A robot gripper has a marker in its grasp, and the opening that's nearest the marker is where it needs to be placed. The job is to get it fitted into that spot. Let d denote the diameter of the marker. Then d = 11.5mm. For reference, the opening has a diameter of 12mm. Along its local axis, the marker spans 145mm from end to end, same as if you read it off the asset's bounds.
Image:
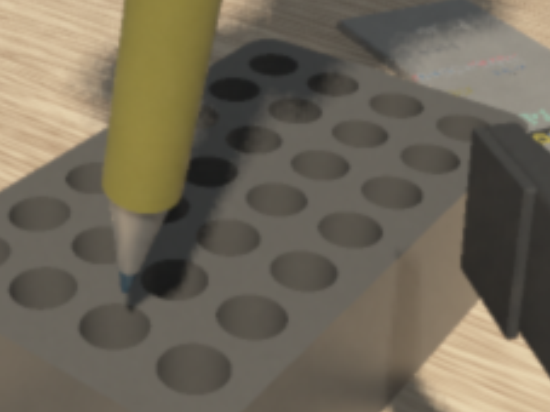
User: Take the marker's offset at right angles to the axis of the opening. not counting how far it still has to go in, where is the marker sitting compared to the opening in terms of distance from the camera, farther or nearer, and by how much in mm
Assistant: nearer, 2.7 mm
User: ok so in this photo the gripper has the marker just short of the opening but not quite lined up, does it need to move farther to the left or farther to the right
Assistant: farther to the left
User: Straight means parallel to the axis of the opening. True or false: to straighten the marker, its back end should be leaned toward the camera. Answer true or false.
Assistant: false
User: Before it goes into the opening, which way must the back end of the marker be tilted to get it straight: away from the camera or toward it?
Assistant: The back end must be tilted 12° away from the camera.
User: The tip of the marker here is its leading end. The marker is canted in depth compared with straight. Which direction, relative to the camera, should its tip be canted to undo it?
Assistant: Toward the camera
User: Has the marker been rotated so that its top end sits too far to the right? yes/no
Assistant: yes
